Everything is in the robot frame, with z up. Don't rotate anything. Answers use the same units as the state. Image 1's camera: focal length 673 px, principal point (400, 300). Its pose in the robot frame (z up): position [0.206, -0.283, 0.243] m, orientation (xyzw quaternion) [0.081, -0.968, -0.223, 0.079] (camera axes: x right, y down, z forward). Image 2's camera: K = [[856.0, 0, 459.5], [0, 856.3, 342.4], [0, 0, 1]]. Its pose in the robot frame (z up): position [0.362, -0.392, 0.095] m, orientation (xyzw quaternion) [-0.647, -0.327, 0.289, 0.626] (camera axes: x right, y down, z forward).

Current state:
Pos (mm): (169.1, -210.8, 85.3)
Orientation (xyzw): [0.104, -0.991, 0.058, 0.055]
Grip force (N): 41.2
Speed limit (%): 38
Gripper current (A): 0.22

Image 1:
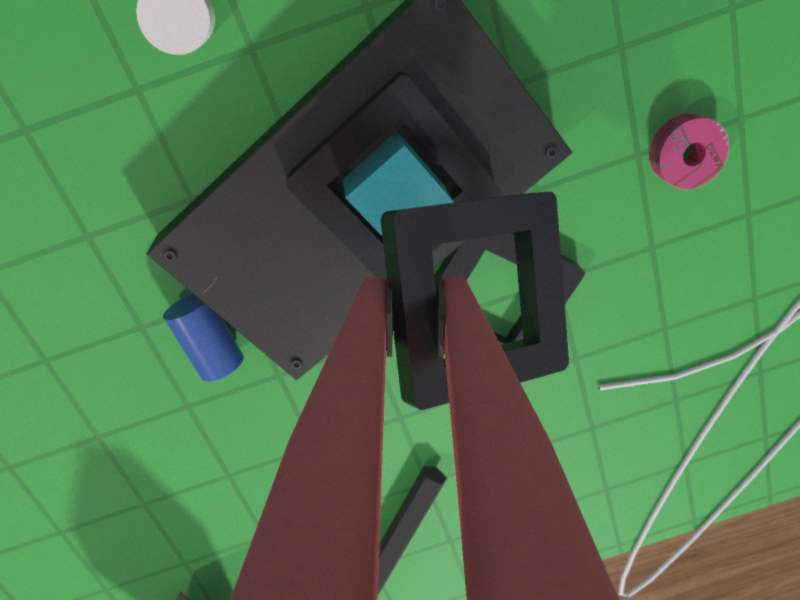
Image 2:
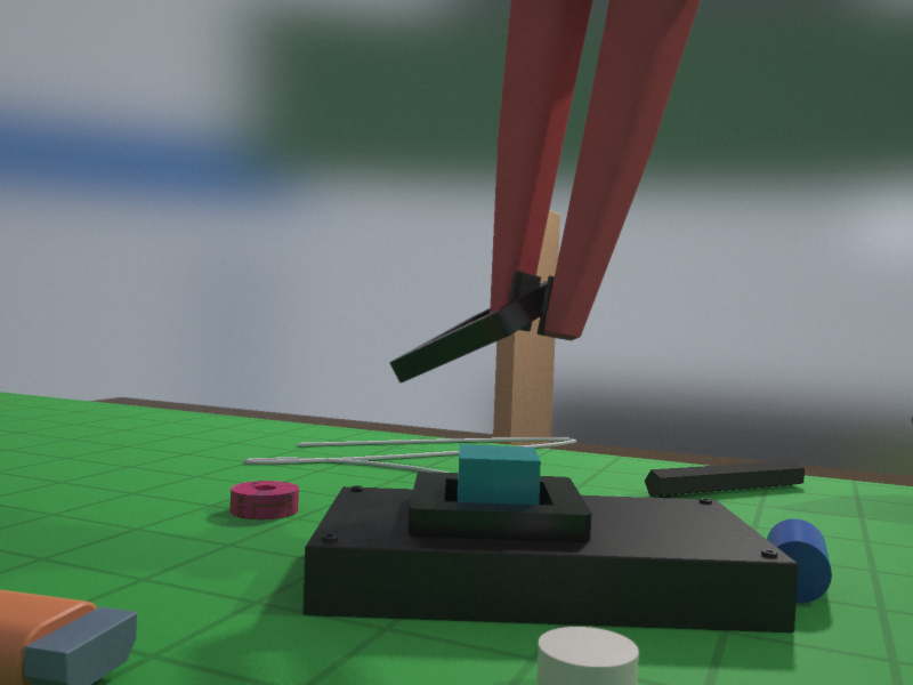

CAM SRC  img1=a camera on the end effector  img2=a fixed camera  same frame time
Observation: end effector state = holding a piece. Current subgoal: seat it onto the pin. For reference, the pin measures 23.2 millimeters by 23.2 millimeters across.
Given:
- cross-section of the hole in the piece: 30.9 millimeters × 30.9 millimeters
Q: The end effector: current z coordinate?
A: 85.3
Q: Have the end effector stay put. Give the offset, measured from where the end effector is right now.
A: (0.0, 0.0, 0.0)
